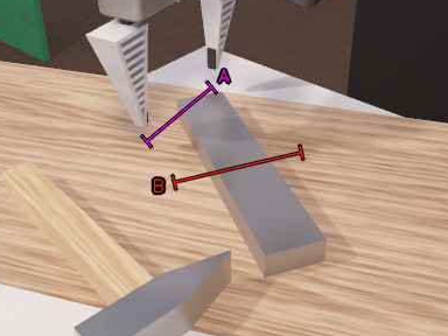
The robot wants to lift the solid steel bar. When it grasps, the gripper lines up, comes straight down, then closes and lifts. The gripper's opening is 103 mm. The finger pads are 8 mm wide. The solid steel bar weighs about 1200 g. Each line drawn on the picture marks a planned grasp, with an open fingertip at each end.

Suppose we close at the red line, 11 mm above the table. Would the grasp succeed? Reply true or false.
true
